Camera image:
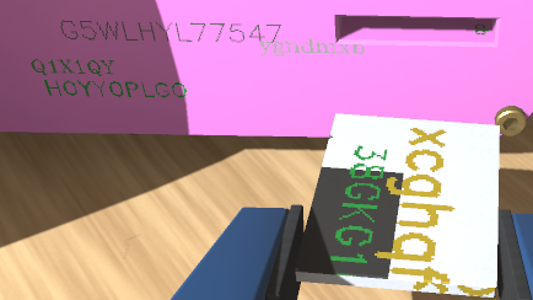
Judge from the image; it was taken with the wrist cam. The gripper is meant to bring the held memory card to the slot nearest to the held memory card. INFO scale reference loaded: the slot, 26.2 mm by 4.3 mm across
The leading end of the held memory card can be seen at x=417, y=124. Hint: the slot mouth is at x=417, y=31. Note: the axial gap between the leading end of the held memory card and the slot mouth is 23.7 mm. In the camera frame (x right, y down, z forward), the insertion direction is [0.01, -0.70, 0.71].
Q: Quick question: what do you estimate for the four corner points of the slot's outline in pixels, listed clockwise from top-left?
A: x=337, y=17, x=496, y=20, x=494, y=44, x=339, y=41

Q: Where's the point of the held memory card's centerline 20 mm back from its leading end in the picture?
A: x=404, y=216

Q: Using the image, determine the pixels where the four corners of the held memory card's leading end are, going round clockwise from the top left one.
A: x=335, y=112, x=499, y=124, x=498, y=136, x=336, y=124

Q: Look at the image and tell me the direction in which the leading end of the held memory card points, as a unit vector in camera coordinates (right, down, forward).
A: [0.09, -0.70, 0.71]

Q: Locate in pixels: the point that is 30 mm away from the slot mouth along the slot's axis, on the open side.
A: x=417, y=140

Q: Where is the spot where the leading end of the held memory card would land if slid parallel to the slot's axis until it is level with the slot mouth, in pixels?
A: x=417, y=40

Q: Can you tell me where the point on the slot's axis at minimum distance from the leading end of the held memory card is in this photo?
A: x=417, y=114

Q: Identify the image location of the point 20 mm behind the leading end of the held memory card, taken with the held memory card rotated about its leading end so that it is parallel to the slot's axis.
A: x=417, y=216

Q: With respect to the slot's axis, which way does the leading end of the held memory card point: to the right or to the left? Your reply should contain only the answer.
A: right

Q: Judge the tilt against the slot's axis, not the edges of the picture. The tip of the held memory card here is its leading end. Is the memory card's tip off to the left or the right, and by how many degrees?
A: The right, 5°

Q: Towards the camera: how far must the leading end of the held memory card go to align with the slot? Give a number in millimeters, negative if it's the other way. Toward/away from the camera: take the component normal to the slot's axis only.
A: 1.8
